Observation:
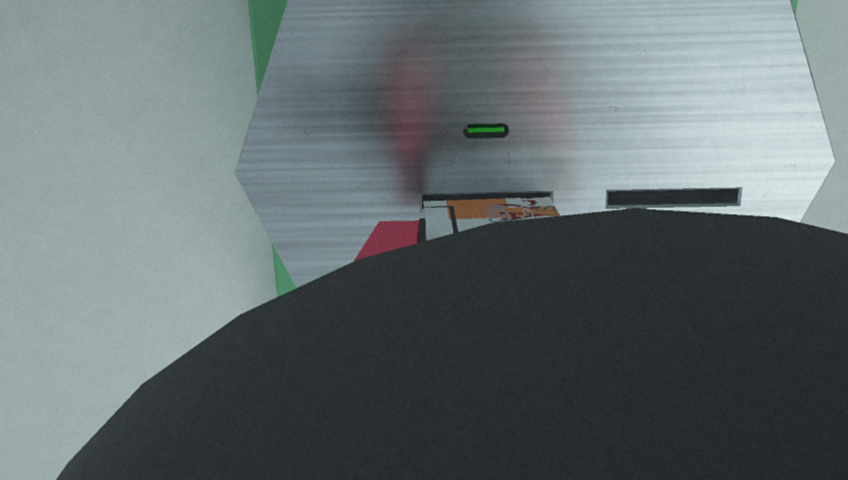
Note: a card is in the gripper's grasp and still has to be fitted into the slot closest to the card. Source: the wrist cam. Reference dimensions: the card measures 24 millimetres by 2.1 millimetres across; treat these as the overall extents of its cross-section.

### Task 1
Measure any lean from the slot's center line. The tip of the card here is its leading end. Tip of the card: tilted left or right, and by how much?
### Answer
Left by 2°
